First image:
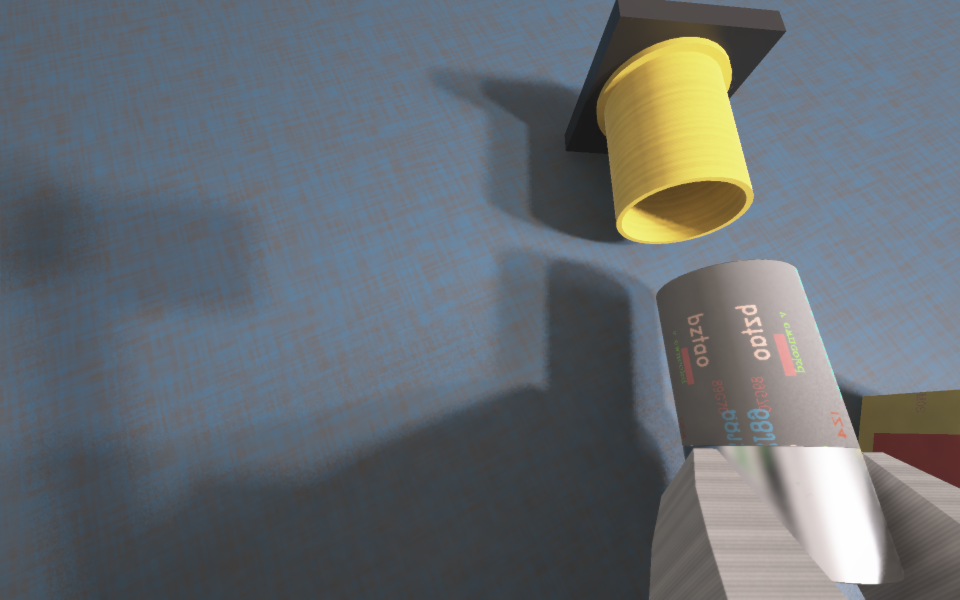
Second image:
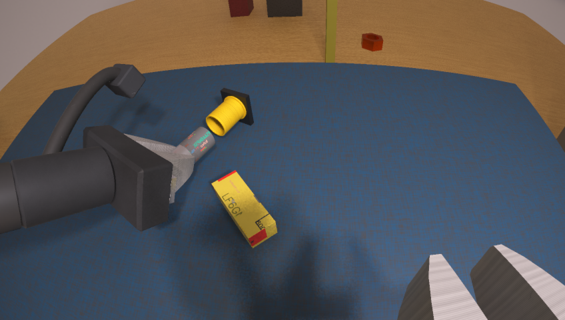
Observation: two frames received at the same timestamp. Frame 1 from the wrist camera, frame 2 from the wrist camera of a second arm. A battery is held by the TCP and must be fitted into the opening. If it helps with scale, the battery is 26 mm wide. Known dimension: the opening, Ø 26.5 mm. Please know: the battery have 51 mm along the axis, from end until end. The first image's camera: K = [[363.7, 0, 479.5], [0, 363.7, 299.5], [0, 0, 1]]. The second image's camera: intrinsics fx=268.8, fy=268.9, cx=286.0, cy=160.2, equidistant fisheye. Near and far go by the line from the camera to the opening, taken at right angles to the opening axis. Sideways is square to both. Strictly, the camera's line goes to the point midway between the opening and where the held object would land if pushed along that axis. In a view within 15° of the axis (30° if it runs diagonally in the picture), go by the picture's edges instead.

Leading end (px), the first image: (720, 286)
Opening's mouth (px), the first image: (680, 215)
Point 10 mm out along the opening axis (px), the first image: (686, 252)
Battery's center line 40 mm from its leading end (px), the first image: (773, 492)
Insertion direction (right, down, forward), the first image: [0.02, -0.94, 0.33]
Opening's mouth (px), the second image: (215, 126)
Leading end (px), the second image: (206, 136)
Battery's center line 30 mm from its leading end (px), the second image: (187, 153)
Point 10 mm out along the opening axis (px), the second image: (209, 131)
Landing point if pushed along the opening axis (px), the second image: (217, 125)
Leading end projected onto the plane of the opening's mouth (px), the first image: (704, 210)

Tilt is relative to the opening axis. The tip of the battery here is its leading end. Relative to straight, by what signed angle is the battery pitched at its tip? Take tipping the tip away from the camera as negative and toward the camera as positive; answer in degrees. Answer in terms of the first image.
-3°

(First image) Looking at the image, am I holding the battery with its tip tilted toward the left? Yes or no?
Yes

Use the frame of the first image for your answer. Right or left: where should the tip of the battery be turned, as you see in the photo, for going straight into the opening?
right
